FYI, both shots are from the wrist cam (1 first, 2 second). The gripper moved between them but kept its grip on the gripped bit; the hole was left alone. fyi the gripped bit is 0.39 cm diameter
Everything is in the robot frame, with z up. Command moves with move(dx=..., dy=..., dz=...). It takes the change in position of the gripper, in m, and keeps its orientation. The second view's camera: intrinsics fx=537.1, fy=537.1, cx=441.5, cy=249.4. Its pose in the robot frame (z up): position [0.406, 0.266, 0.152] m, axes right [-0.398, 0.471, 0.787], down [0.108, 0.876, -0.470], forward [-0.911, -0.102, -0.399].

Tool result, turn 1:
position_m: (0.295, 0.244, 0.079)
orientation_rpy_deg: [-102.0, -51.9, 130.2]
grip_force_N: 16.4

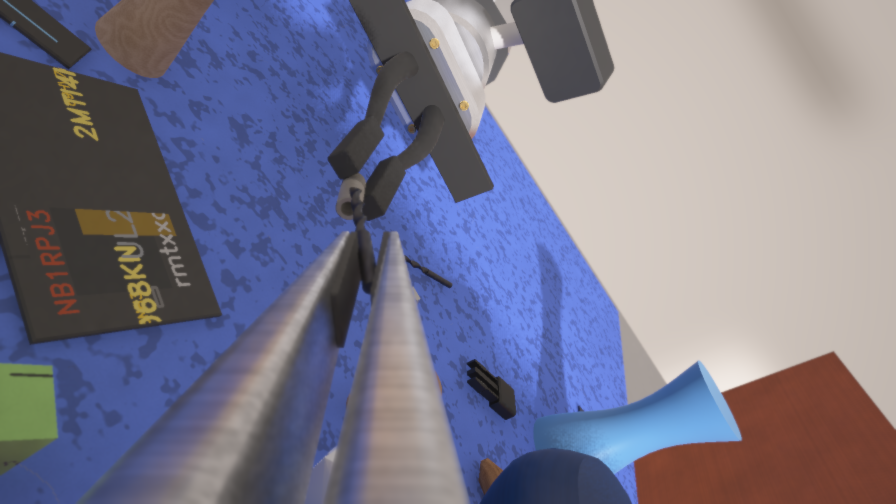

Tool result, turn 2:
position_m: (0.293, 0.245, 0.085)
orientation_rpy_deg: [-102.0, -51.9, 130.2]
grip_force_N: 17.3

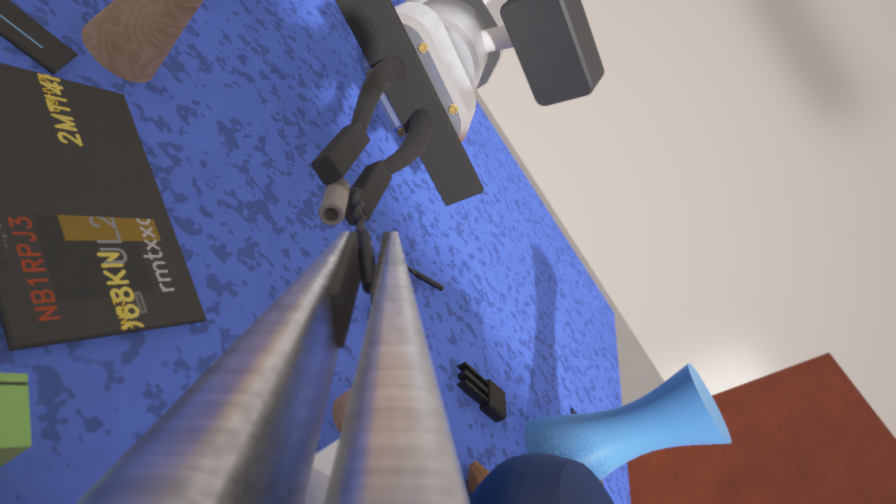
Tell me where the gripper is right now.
(0.293, 0.245, 0.085)
